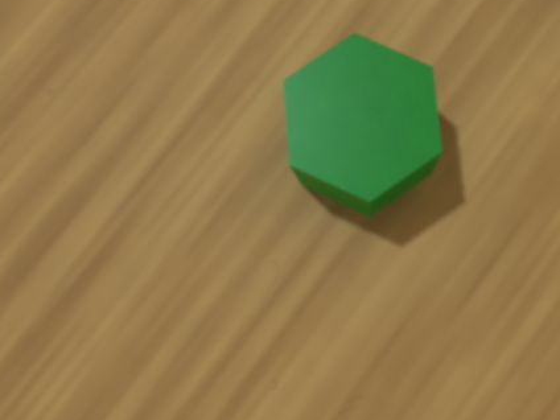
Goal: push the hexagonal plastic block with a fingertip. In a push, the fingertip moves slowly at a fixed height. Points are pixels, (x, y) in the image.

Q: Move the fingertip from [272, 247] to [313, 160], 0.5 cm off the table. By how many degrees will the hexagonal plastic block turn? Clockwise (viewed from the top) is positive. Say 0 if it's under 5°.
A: 23
